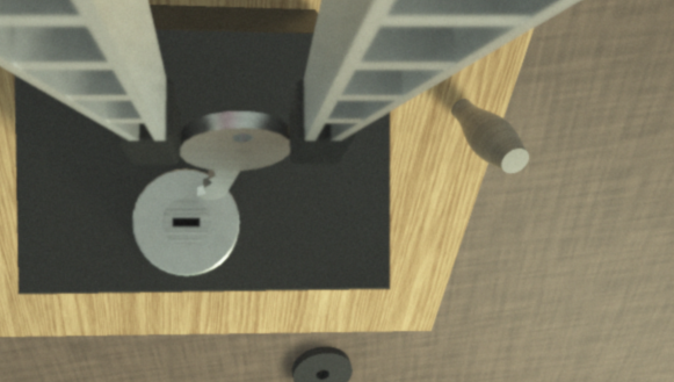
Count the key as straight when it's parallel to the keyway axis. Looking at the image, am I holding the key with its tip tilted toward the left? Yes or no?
Yes
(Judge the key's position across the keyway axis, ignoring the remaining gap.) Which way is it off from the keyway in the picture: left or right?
Right
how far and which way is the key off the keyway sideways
5.7 mm right
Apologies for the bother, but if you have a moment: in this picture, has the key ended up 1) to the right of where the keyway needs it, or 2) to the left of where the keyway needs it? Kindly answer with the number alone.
1
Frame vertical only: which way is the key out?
Toward the top
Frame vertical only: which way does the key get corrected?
Toward the bottom
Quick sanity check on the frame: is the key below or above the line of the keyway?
Above
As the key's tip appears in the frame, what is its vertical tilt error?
Tip tilted down
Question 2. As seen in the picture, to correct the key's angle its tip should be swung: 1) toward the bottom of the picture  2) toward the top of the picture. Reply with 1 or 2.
2
